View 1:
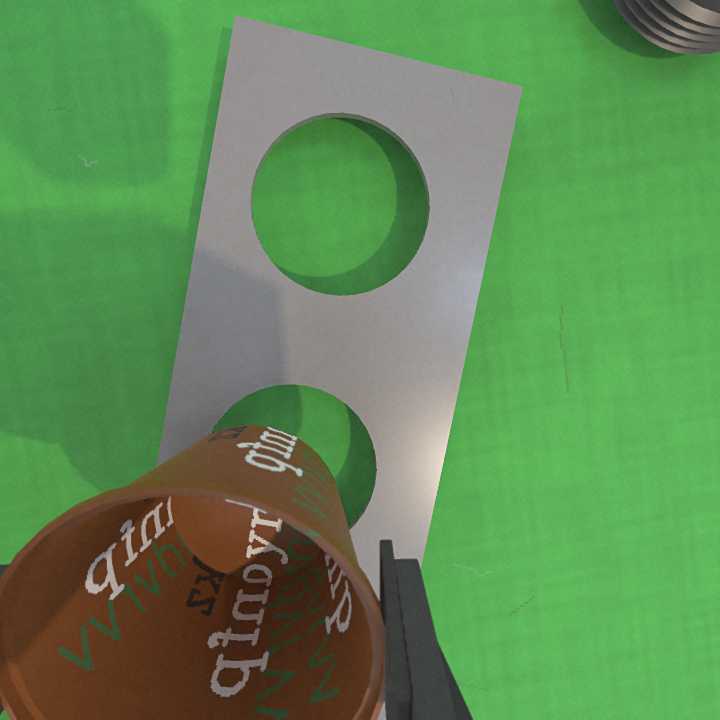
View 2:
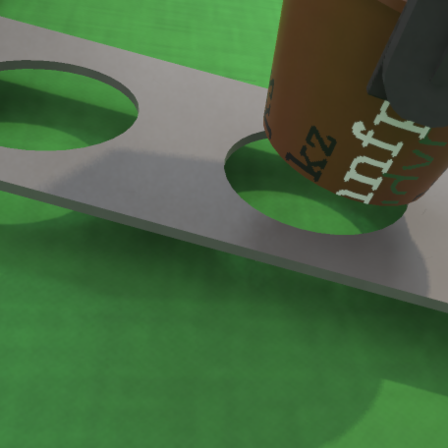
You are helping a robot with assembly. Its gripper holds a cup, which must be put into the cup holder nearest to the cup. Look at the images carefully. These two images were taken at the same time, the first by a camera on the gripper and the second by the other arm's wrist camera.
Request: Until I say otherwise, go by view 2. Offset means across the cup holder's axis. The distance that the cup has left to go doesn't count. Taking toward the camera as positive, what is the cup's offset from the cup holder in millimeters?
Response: 7 mm
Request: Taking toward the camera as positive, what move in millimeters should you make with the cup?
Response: -7 mm
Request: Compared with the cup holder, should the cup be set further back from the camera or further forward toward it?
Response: Further back
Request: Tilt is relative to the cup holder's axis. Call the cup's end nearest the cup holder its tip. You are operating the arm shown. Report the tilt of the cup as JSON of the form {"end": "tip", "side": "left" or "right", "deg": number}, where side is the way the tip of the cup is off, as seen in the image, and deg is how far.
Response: {"end": "tip", "side": "left", "deg": 10}
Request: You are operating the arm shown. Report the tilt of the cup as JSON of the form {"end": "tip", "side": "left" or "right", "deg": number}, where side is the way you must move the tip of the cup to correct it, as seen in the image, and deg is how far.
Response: {"end": "tip", "side": "right", "deg": 10}
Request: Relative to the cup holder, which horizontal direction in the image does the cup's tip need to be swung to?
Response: Right
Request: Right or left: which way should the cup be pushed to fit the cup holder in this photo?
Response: It should be pushed to the left.
